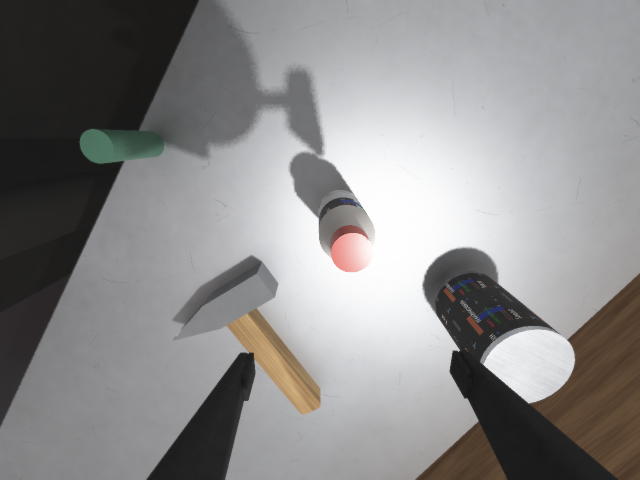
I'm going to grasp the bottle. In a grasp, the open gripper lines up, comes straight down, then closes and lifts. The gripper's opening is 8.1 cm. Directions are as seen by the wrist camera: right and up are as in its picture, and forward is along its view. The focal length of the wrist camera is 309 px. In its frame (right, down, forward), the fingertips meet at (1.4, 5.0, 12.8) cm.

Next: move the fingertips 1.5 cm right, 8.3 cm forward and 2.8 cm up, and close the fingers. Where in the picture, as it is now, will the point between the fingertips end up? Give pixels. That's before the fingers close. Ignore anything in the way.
(361, 272)

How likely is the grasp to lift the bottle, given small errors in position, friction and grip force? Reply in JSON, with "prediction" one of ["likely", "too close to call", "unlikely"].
{"prediction": "unlikely"}
